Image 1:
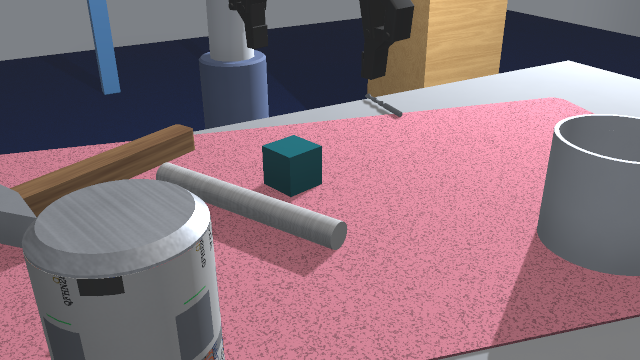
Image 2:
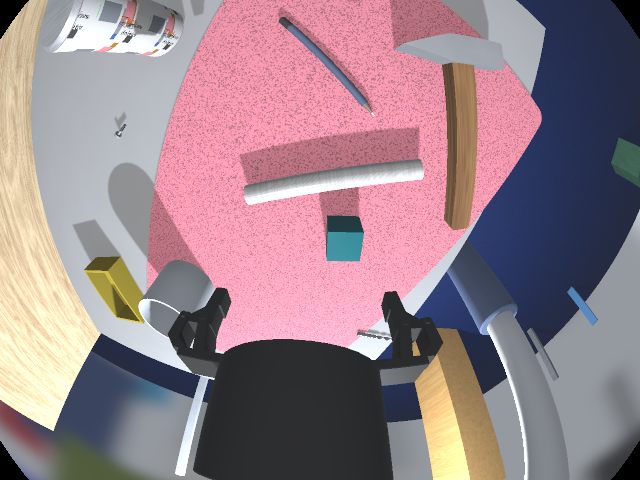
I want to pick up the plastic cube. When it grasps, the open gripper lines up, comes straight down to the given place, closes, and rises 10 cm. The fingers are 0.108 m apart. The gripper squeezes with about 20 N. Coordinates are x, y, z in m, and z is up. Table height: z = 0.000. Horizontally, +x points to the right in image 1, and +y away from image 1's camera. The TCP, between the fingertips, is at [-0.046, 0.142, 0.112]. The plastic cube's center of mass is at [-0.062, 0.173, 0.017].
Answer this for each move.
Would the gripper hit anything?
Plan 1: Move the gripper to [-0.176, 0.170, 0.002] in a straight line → Yes.
